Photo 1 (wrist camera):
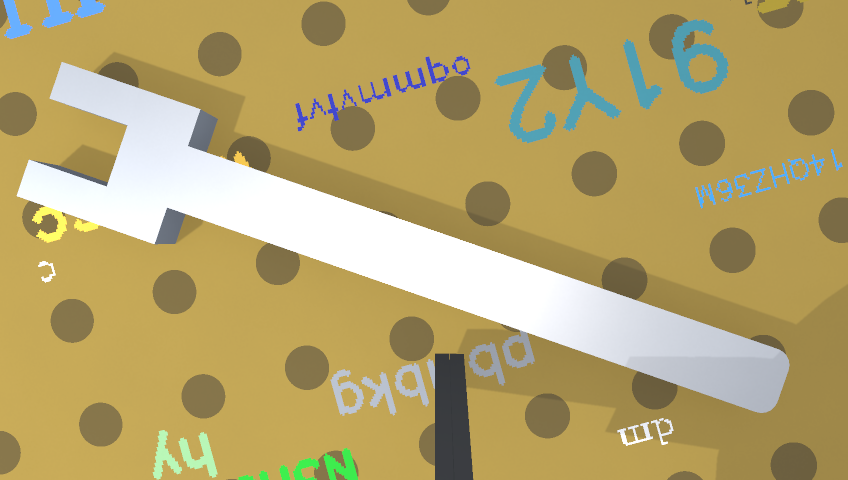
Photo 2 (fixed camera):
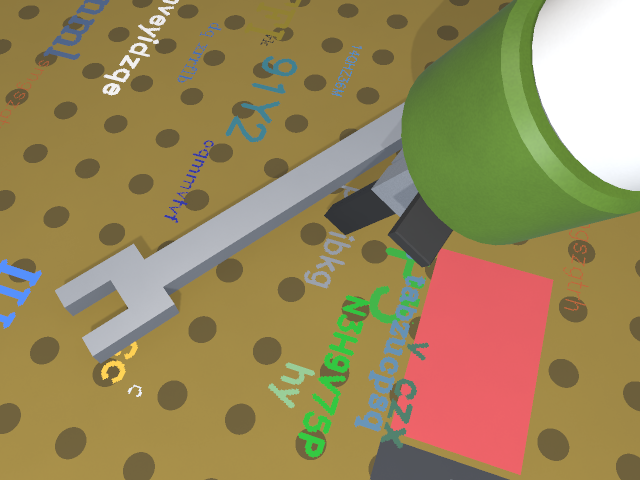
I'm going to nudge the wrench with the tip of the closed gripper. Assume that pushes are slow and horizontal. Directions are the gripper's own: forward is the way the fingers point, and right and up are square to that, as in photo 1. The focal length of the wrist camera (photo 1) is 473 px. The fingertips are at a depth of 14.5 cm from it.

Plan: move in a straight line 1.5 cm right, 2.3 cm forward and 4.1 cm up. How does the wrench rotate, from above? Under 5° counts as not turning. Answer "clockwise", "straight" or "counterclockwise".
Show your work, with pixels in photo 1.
The push goes from (448, 371) to (496, 217).
In photo 1, it goes mostly up.
The center of mass is at (372, 243).
The push's line passes right of the center of mass.
Pushing up, right of the center of mass, turns it counterclockwise.
Answer: counterclockwise
